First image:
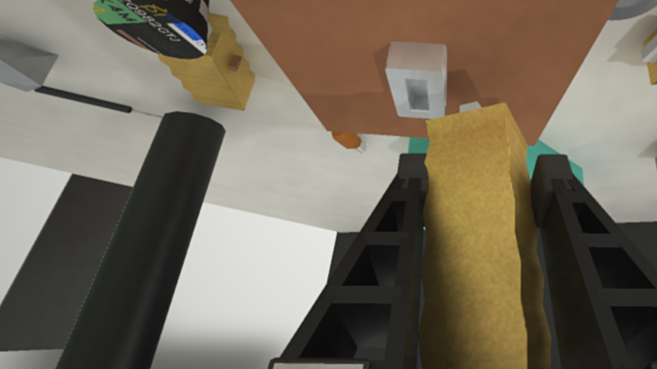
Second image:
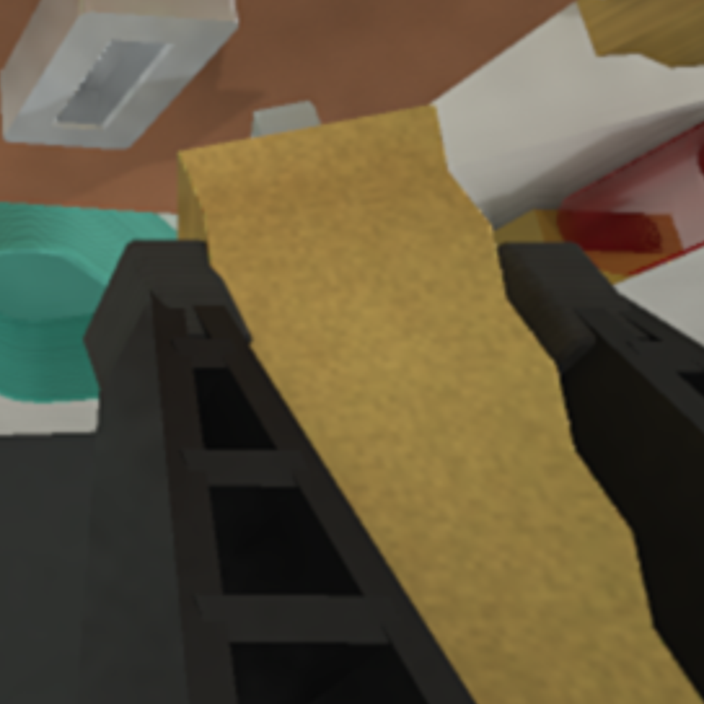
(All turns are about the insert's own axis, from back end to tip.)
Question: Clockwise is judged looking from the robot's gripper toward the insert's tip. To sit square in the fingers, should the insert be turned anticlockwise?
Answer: No
